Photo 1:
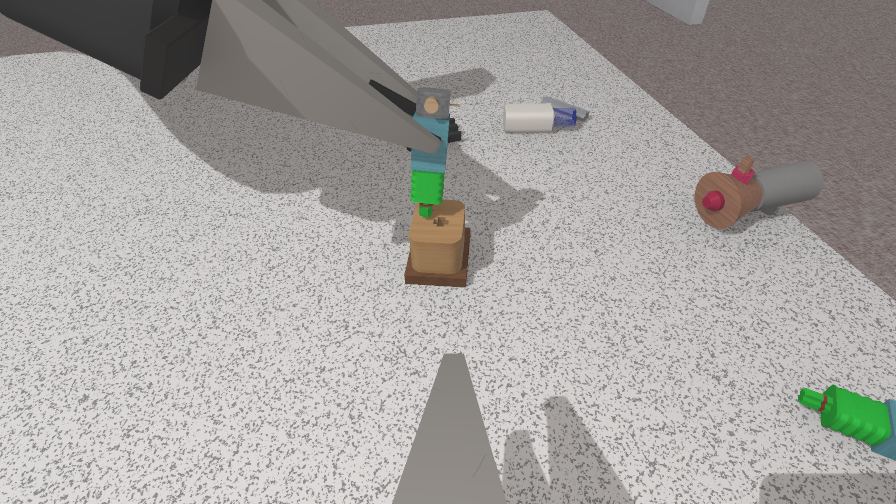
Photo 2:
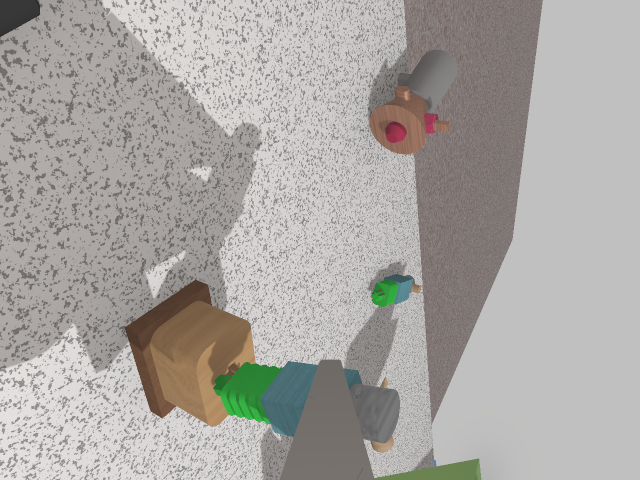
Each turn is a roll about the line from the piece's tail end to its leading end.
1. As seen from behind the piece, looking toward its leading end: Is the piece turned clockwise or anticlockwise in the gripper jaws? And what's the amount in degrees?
1 degree clockwise

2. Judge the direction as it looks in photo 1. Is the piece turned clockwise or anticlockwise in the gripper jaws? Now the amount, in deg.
1 degree clockwise

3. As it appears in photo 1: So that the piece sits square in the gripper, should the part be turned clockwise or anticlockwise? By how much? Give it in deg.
1 degree anticlockwise
